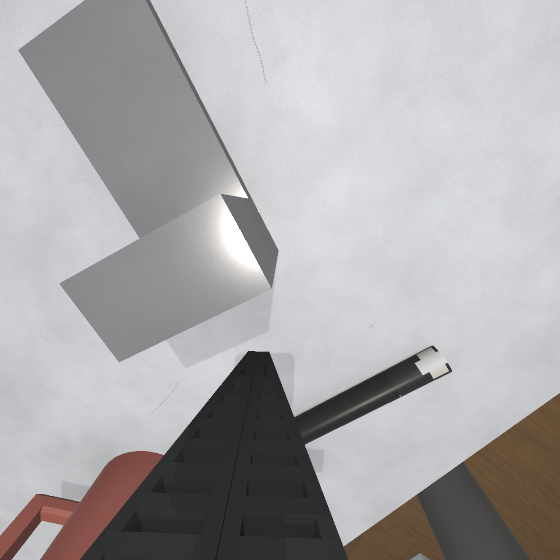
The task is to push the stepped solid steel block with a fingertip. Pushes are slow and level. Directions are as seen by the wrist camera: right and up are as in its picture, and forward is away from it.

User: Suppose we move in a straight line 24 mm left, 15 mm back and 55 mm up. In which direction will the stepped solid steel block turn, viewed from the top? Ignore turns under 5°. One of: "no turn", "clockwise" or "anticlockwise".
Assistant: anticlockwise
